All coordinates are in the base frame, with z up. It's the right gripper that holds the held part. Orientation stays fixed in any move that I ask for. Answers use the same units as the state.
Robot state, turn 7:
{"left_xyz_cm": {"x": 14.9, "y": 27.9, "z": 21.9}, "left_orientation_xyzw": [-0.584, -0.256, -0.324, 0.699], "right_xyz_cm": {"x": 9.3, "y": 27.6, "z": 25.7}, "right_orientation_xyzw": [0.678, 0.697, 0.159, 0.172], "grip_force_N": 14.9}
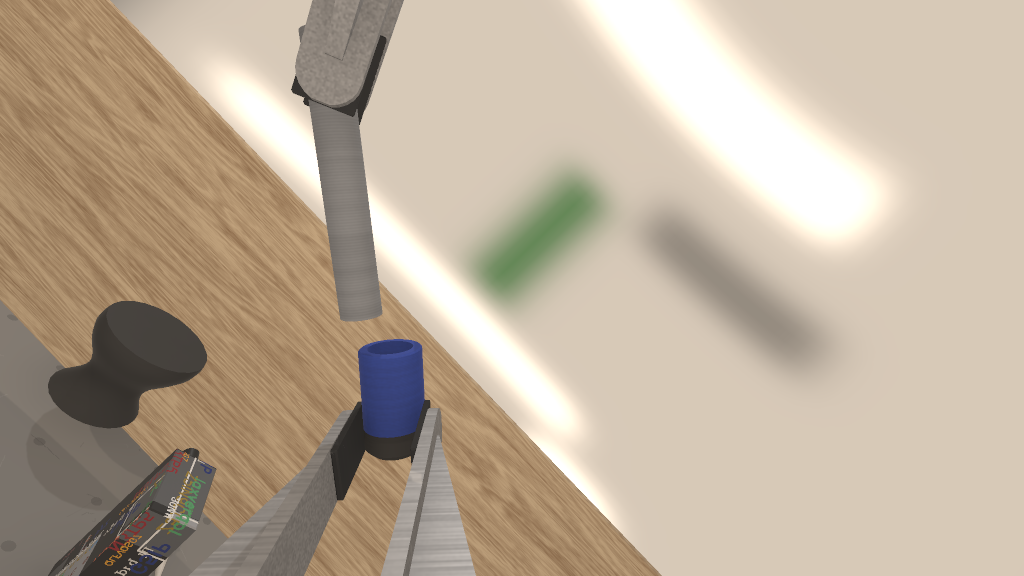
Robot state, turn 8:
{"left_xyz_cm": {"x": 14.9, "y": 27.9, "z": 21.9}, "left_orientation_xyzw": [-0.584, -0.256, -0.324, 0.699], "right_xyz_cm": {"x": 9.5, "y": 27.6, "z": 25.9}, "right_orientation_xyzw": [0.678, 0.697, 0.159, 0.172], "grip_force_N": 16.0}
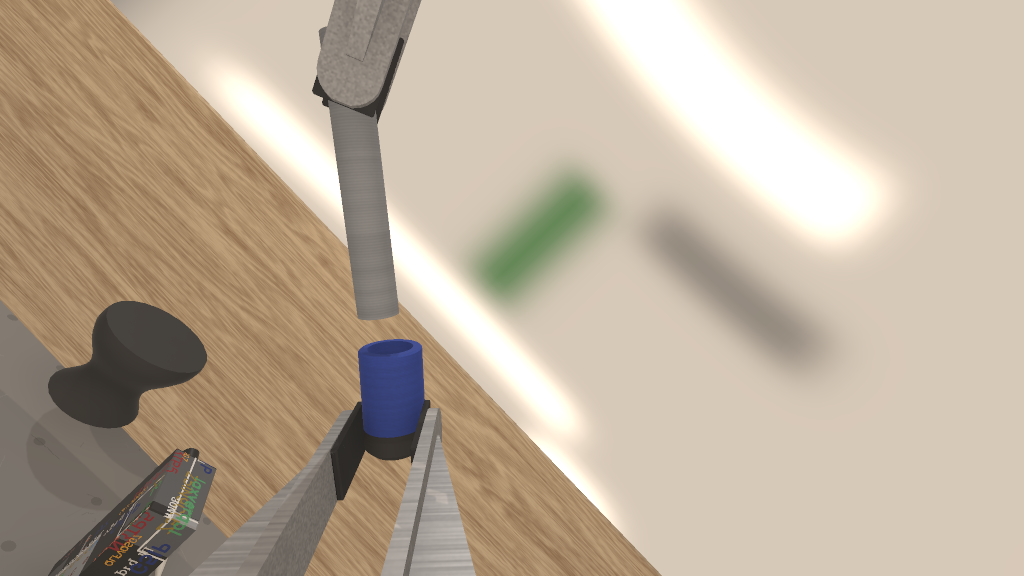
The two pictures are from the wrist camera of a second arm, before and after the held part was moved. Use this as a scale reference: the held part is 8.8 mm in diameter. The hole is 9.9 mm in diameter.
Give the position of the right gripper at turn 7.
{"x": 9.3, "y": 27.6, "z": 25.7}
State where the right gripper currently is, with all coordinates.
{"x": 9.5, "y": 27.6, "z": 25.9}
